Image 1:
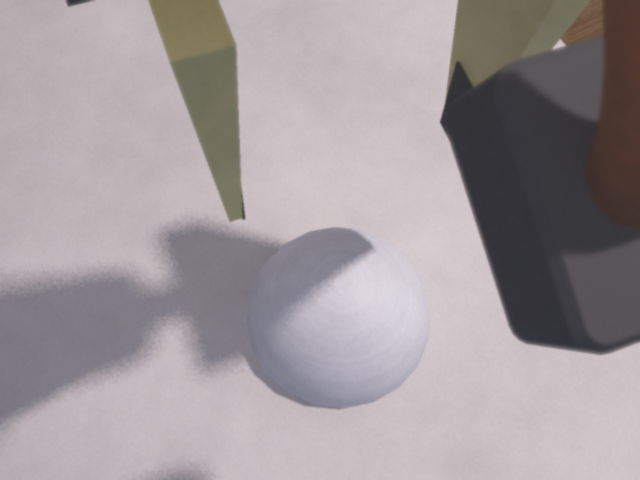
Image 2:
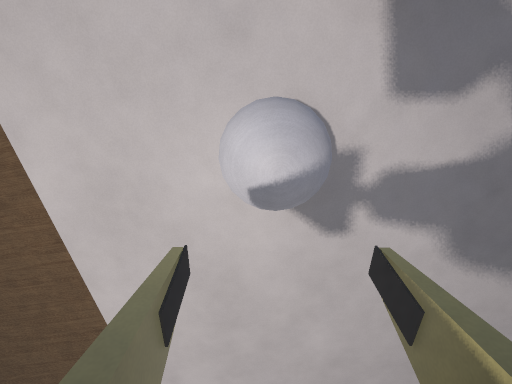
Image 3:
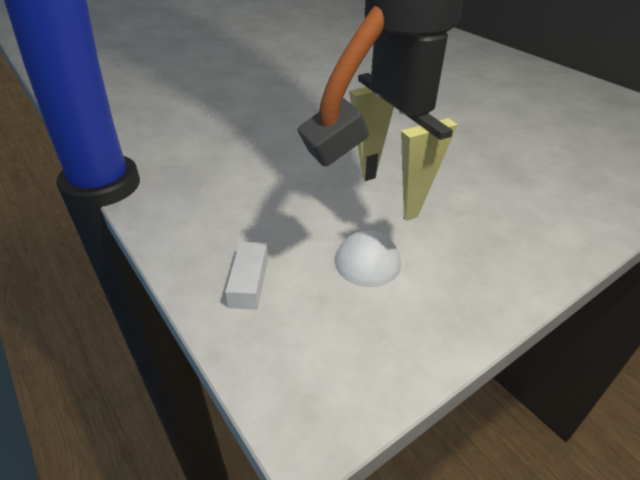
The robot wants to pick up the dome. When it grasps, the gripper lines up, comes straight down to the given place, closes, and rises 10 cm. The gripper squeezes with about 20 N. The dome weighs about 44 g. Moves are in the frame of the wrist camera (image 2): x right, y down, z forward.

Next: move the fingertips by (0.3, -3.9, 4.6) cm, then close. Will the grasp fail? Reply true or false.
true

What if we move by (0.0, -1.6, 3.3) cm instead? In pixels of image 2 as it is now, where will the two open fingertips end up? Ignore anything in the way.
(207, 207) and (340, 208)

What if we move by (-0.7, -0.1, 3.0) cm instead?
(189, 241) and (326, 241)

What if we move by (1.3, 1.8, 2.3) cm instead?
(233, 289) and (378, 289)

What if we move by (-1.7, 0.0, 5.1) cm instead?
(181, 235) and (298, 235)

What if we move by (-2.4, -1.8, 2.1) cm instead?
(142, 202) and (291, 203)

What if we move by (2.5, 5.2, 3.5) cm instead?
(261, 350) and (392, 350)

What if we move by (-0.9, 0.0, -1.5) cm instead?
(143, 273) and (361, 273)
